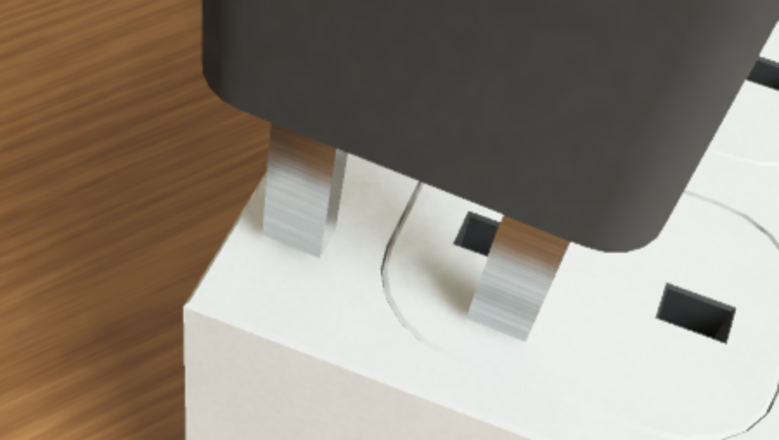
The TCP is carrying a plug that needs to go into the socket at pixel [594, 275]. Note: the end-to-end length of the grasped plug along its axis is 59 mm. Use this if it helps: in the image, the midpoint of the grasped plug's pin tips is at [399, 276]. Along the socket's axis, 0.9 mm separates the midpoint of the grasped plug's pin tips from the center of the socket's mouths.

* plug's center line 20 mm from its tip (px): [436, 130]
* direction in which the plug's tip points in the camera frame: [-0.11, 0.44, 0.89]
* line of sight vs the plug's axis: 38.6 degrees
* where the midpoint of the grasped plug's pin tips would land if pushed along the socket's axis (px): [397, 282]
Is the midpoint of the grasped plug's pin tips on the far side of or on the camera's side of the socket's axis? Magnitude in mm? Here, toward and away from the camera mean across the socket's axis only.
9 mm to the camera's side
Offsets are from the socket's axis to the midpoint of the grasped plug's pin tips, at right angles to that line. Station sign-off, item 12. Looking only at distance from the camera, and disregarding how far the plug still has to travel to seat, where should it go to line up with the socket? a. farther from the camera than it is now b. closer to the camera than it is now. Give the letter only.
a
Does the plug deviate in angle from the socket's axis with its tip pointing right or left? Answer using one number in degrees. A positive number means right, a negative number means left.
-1.4
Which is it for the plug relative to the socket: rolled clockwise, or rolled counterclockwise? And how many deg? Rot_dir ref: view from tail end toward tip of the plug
1.0 degrees clockwise
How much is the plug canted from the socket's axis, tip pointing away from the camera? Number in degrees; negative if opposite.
3.2
